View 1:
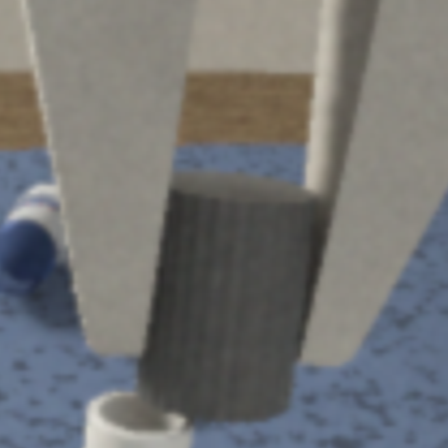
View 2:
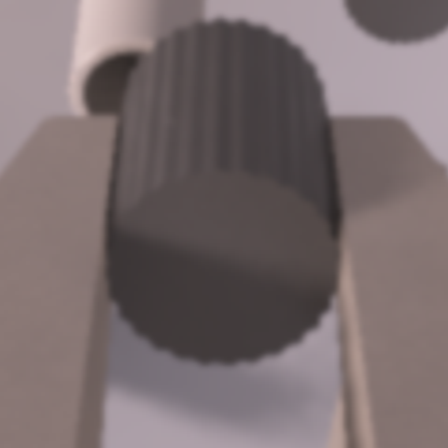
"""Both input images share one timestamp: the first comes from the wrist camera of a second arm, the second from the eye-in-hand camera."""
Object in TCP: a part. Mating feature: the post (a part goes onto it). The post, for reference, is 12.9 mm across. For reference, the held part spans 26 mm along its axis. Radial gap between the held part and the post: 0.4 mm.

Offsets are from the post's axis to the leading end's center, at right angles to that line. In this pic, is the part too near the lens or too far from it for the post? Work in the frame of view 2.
Too near

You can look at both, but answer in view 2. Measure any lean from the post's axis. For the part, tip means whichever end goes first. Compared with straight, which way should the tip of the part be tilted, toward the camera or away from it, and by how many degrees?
Toward the camera, 6°

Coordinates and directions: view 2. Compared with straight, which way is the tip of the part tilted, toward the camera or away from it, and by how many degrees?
Away from the camera, 6°

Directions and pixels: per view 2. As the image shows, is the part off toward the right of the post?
Yes
